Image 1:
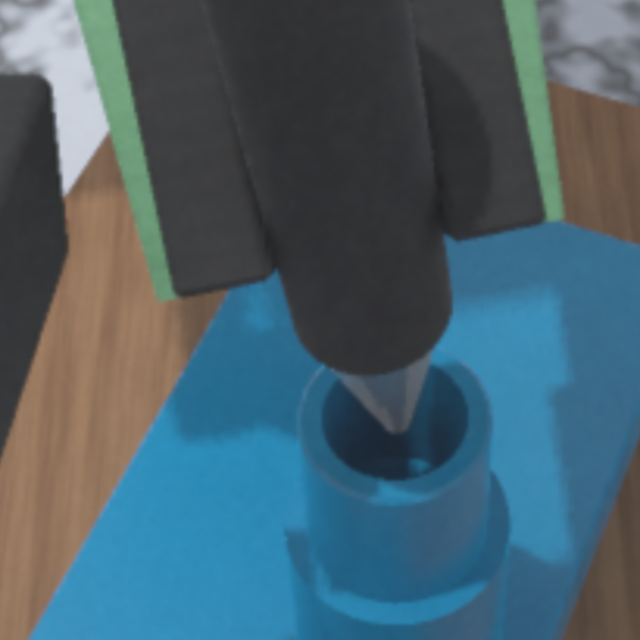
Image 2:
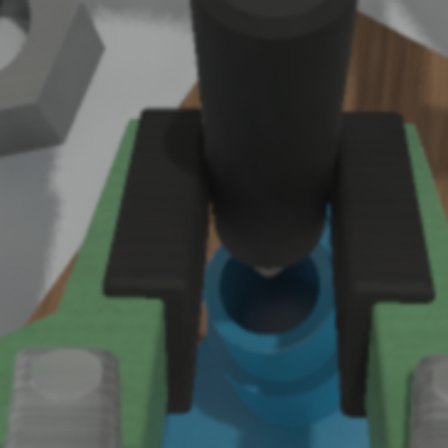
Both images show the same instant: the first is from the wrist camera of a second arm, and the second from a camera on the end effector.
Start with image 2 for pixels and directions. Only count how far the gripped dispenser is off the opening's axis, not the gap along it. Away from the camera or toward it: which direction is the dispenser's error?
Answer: Away from the camera.
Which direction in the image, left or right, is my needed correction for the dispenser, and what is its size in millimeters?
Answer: Left, 0.6 mm
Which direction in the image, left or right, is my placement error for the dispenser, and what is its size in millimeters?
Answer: Right, 0.6 mm
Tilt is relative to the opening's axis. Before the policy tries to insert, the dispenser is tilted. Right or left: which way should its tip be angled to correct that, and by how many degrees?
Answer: Right, 6.2 degrees
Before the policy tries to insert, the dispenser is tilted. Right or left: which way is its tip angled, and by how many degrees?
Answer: Left, 6.2 degrees
